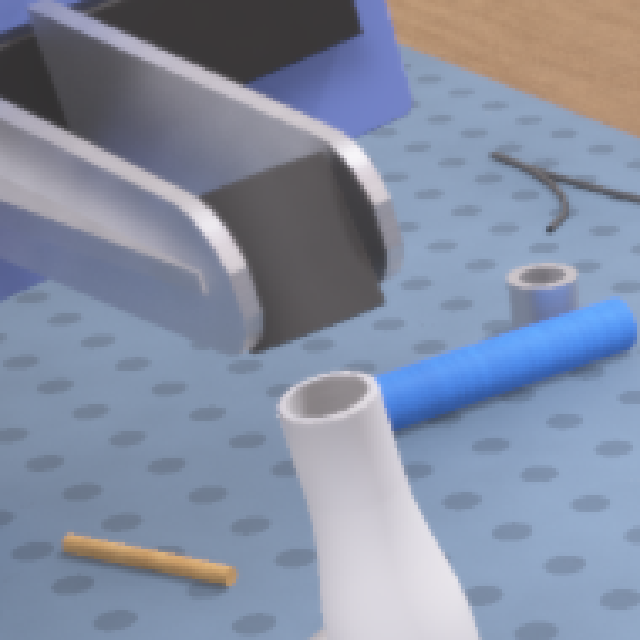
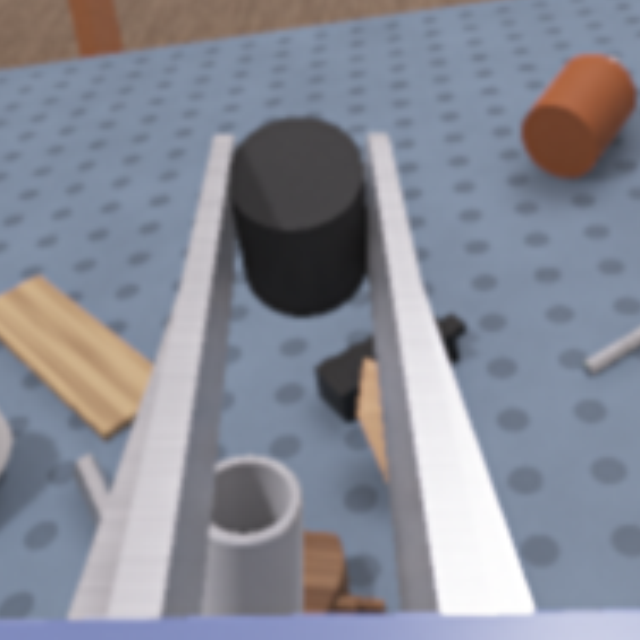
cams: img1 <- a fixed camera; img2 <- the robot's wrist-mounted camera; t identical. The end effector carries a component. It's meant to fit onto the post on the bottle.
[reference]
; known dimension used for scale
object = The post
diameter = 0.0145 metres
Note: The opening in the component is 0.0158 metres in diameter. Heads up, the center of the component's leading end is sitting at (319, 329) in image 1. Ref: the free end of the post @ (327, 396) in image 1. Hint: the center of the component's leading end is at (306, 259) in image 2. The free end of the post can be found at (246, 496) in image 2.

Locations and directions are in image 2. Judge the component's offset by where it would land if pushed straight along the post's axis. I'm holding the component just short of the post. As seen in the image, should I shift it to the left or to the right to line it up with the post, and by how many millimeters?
To the left, 8.4 mm

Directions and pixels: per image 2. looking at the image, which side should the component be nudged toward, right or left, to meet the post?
left

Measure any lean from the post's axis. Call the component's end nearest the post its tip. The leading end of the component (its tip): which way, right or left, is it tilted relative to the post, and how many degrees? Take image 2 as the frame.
Right, 5.0°

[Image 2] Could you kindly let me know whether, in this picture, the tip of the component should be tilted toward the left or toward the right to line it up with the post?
The tip should be tilted toward the left.

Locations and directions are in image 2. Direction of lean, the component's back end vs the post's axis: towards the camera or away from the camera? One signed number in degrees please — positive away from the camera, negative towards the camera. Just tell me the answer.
-24.1

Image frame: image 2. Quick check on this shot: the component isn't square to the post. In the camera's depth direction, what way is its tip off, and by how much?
Away from the camera, 24.1°

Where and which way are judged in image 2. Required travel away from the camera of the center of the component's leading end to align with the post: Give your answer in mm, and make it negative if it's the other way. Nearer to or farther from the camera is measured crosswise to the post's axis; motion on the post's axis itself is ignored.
-20.7
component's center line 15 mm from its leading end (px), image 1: (272, 218)
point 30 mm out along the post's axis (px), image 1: (266, 202)
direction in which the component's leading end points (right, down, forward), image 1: [0.35, 0.91, 0.22]
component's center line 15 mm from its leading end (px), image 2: (298, 195)
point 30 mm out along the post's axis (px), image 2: (243, 288)
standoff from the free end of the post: 20.8 mm
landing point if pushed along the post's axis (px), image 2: (306, 385)
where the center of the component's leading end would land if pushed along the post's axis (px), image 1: (361, 465)
